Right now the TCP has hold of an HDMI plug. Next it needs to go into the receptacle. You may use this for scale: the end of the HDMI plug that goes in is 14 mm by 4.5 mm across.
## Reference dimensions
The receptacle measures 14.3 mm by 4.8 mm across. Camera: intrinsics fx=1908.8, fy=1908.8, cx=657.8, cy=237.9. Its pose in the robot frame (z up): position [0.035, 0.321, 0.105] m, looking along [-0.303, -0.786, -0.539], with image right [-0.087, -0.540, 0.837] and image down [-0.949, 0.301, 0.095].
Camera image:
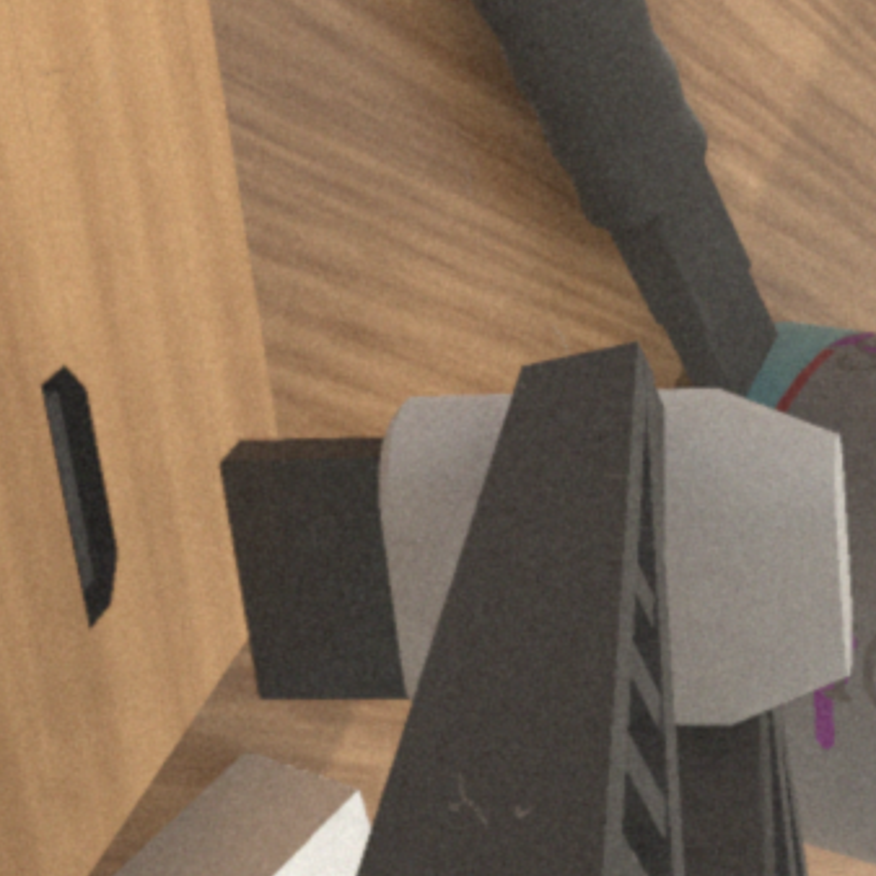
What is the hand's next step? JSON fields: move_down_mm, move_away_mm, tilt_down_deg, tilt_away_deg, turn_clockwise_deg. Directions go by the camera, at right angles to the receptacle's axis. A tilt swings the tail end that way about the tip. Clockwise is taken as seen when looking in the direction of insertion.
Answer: {"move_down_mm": -4.0, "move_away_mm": -2.1, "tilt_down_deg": 0, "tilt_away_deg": 0, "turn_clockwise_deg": -1}
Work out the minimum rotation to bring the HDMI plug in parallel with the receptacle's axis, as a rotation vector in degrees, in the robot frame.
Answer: [0, 0, 0]
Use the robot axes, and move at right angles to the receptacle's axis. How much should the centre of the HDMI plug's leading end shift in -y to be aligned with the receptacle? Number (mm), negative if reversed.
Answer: -0.1
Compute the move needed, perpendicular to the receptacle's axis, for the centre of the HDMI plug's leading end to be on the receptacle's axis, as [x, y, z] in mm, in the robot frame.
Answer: [4.5, 0.1, 0.0]
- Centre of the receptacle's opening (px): (84, 490)
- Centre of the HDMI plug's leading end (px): (251, 563)
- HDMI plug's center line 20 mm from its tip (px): (617, 558)
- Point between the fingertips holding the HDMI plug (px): (658, 526)
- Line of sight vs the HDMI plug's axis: 68.7°
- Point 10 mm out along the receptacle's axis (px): (262, 487)
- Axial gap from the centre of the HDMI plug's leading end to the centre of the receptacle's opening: 8.7 mm
